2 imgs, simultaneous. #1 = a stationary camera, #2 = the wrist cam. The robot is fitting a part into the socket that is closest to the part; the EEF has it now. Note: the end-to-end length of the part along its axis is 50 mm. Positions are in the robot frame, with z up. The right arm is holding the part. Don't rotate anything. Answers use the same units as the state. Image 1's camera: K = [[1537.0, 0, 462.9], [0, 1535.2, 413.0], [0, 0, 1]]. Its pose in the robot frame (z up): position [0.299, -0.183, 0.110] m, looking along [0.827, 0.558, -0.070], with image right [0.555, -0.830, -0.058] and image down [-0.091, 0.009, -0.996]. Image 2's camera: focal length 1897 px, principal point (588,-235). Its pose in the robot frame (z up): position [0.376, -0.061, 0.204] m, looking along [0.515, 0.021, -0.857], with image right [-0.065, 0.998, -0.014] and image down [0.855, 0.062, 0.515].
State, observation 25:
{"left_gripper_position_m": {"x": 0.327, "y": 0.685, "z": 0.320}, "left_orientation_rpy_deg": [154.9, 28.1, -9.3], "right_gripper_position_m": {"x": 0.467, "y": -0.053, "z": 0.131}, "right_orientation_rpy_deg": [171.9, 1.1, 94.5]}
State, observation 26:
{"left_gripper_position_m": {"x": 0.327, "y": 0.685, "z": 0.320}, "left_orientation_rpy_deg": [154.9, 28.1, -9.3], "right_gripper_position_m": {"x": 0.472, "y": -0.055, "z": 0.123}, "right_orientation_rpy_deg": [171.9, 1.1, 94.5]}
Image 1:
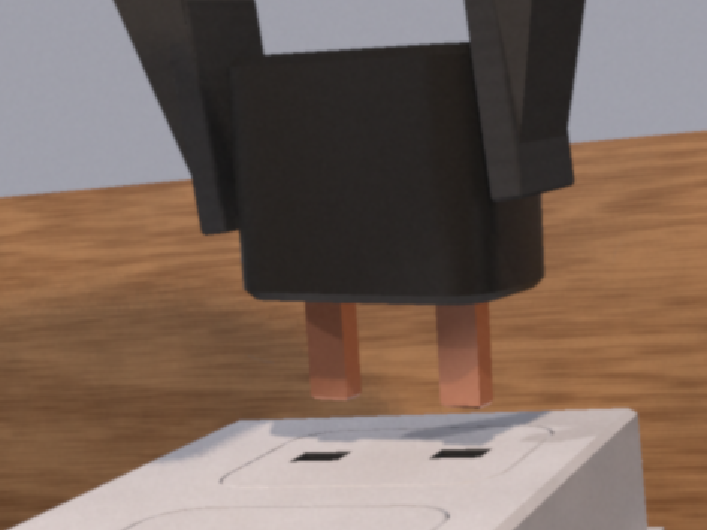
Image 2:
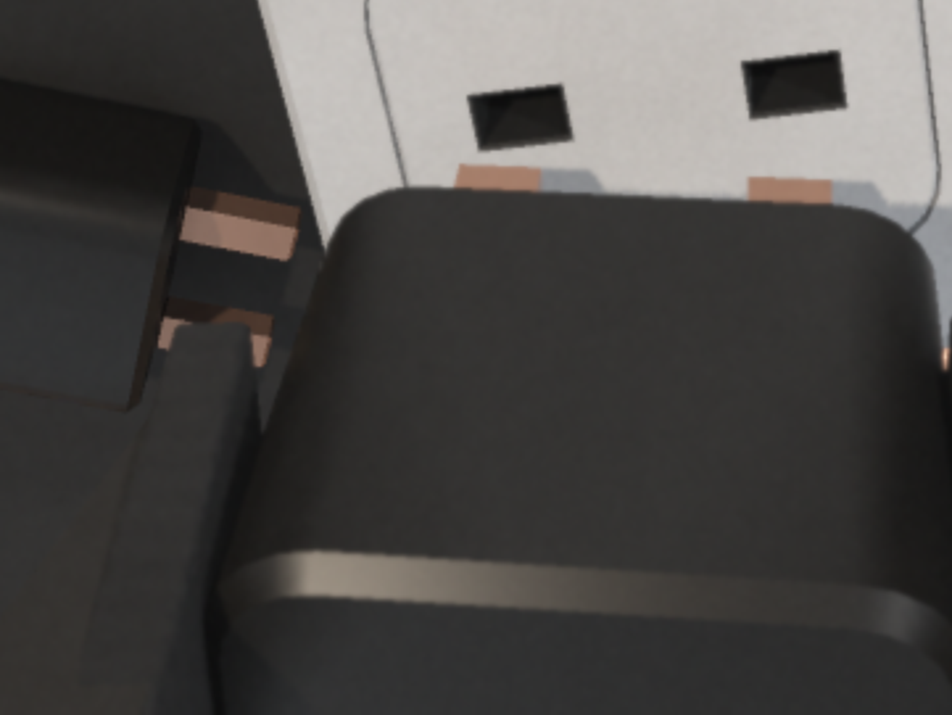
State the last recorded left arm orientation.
[154.9, 28.1, -9.3]

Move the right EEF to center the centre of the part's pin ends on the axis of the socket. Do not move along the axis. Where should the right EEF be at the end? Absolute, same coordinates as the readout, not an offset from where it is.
{"x": 0.469, "y": -0.054, "z": 0.123}

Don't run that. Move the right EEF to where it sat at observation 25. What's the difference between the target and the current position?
{"x": -0.005, "y": 0.002, "z": 0.008}

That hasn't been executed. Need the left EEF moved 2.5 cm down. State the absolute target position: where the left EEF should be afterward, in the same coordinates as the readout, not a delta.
{"x": 0.327, "y": 0.685, "z": 0.295}
